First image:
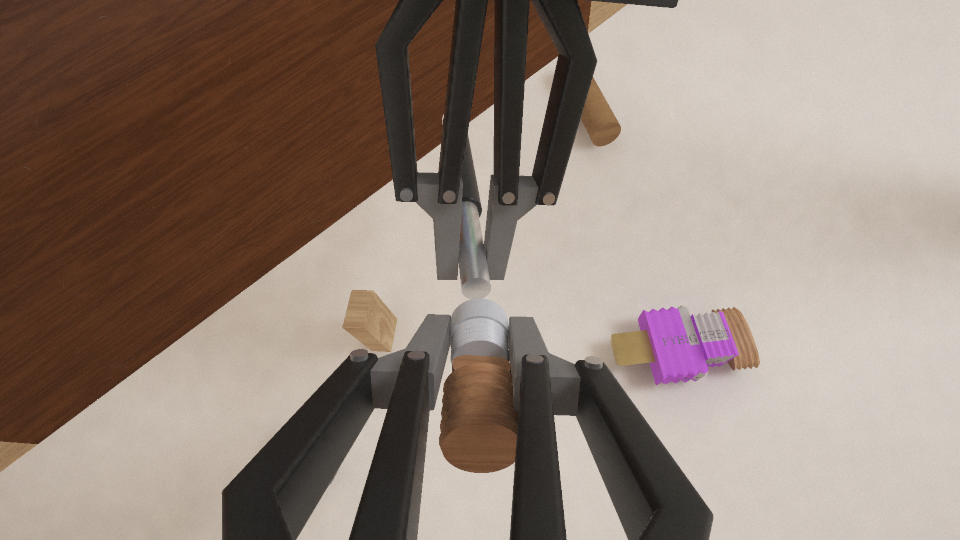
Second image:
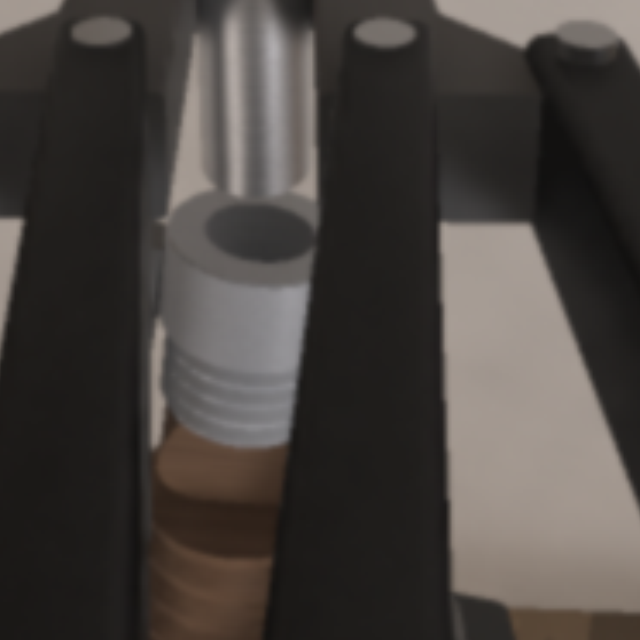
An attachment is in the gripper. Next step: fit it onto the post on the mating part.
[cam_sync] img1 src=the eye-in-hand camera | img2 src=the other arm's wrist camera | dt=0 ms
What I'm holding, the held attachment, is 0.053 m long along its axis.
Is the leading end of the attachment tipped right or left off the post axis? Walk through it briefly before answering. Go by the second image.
Leading end at x=260, y=231
50 mm back along its center line: x=219, y=608
If it were straight, that would be at x=263, y=545
The difference has a component of 43.7 px left
At about 8.24 px/mm, that's 43.7 / 8.24 = 5.3 mm
Its rear end leans asin(5.3 / 50) = 6° that way, so its leading end points right
Answer: Right
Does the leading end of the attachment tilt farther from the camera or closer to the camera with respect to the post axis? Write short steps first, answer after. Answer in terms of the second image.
Leading end at x=260, y=231
50 mm back along its center line: x=219, y=608
If it were straight, that would be at x=263, y=545
The difference has a component of 68.4 px closer to the camera
At about 7.5 px/mm, that's 68.4 / 7.5 = 9.1 mm
Its rear end leans asin(9.1 / 50) = 10° that way, so its leading end points farther from the camera
Answer: Farther
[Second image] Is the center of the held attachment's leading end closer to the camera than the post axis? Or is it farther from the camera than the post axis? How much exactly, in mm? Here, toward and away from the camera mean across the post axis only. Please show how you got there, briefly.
The second image: leading end at x=260, y=231, post at x=256, y=161
The first image: leading end at x=479, y=321, post at x=476, y=289
Let g be the gap along the axis, d the offset away from the second image's camera, and s the offset to the right in the second image
s ≈ 0.4 mm
In the second image it looks 7.5 mm out along the axis: 0.78 g - 0.62 d = 7.5
In the first image it looks 11.8 mm out along the axis: 0.7 g + 0.7 d + 0.15 s = 11.8
Solving: g = 12.8 mm, d = 4.0 mm
Answer: Farther, 4.0 mm
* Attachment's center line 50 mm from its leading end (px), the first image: x=481, y=440
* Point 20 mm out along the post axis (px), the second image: x=258, y=308
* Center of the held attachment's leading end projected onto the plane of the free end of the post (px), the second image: x=259, y=137
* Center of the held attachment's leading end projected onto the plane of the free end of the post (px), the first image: x=476, y=296
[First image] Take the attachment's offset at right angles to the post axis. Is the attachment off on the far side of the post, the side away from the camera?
Yes
